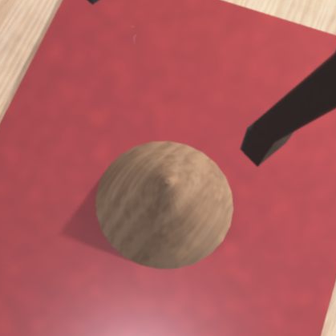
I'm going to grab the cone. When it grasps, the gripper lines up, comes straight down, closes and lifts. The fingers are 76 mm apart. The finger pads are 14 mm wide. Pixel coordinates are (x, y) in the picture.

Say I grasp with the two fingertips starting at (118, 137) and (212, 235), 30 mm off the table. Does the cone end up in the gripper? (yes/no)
no
